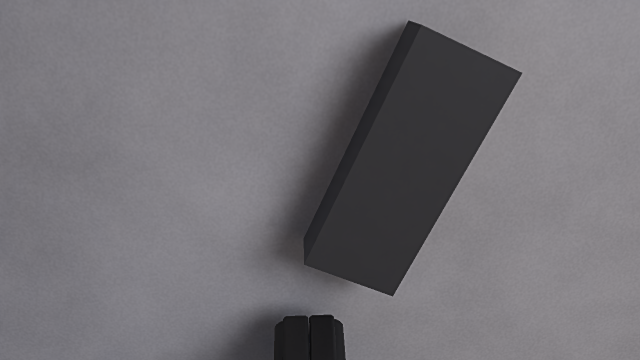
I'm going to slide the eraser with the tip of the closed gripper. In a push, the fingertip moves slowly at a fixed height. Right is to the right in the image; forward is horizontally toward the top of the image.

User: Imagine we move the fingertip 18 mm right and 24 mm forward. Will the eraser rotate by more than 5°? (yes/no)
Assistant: yes

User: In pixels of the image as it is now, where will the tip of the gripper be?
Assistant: (381, 249)
